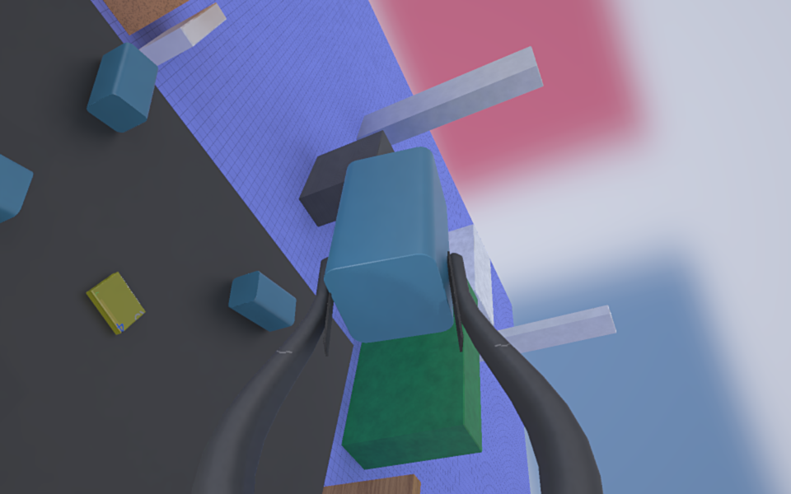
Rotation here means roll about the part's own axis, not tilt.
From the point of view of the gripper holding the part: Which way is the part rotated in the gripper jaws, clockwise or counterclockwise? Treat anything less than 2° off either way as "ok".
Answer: counterclockwise

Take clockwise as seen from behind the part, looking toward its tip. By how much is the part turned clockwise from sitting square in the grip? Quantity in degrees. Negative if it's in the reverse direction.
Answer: -14

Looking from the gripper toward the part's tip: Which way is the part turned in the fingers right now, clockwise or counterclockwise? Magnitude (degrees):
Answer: counterclockwise, 14°

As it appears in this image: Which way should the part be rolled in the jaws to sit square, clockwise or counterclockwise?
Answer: clockwise
